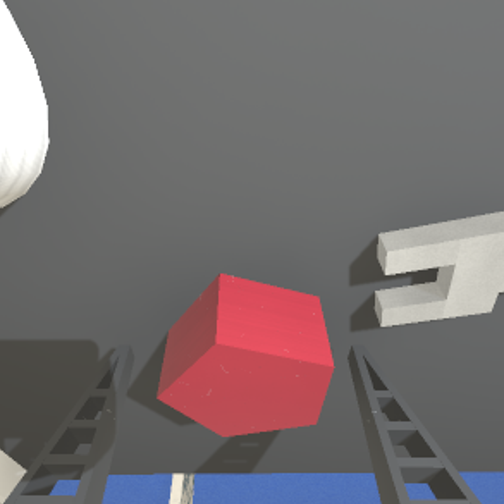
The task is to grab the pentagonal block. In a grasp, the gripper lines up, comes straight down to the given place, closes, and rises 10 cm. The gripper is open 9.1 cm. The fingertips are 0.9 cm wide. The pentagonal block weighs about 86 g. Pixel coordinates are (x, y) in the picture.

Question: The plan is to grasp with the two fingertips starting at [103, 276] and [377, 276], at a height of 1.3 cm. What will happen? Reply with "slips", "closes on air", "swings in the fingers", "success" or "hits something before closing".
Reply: closes on air
